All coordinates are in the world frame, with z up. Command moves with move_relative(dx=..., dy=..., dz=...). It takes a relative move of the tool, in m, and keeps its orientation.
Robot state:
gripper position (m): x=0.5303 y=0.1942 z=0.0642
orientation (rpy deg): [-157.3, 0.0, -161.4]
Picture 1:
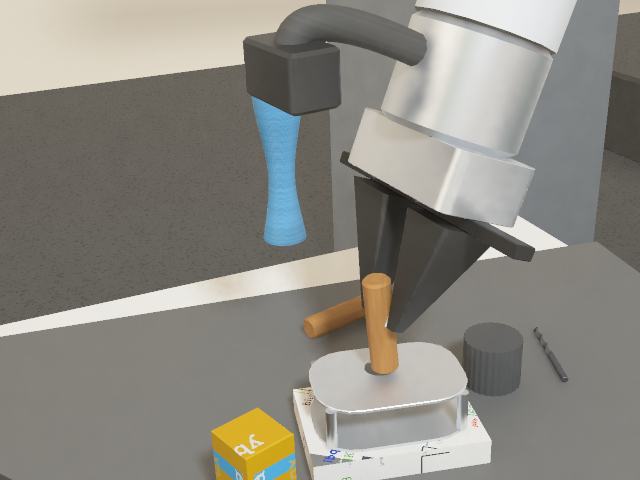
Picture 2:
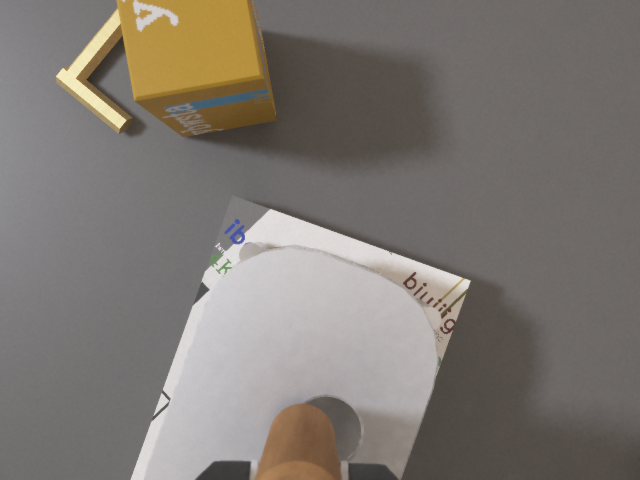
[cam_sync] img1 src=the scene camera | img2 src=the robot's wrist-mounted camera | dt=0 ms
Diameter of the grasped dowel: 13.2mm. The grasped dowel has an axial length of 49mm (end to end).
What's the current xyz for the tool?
x=0.5303 y=0.1942 z=0.0642
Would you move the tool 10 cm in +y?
move_relative(dx=0.0000, dy=0.1000, dz=0.0000)
